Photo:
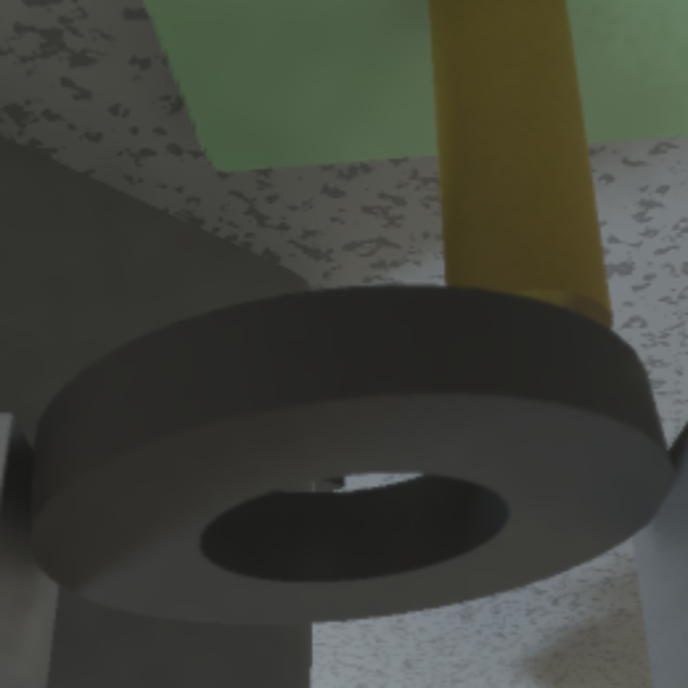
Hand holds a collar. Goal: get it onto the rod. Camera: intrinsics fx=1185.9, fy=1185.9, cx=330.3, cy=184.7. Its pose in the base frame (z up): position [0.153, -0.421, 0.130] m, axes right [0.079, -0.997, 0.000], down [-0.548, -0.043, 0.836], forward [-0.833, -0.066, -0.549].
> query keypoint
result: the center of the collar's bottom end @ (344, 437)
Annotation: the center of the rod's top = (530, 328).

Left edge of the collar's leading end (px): (48, 475)
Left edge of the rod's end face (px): (448, 332)
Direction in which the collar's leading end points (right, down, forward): [-0.09, -0.81, 0.57]
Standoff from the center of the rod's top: 10 mm
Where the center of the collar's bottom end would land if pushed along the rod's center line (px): (344, 329)
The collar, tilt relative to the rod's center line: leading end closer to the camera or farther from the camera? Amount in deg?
Farther, 1°
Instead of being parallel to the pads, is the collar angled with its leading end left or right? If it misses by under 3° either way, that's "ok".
Left
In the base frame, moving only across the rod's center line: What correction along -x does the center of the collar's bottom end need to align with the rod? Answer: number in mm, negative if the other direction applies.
-1
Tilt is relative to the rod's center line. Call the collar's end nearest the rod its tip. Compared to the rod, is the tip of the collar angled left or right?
Left.
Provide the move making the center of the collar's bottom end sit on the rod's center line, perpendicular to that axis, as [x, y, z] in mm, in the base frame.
[1.4, -16.7, 0.0]
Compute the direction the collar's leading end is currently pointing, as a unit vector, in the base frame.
[-0.04, 0.09, -1.00]
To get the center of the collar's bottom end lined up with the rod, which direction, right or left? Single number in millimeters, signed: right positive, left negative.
+17
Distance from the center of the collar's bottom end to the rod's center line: 17 mm
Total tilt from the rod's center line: 6°
